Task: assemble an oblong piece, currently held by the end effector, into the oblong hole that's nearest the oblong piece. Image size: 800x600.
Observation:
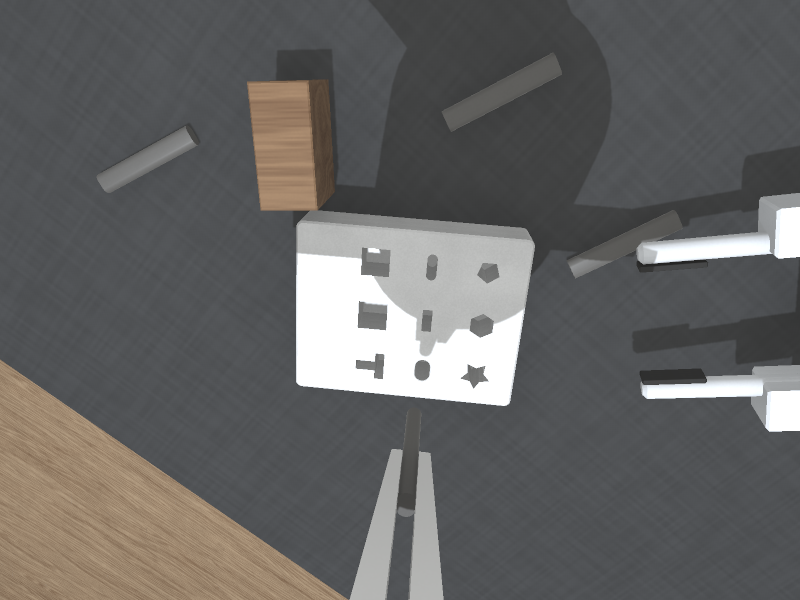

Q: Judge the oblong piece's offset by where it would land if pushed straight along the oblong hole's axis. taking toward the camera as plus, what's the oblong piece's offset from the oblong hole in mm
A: +2.0 mm
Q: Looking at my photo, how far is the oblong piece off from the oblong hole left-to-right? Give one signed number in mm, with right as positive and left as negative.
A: -1.8 mm
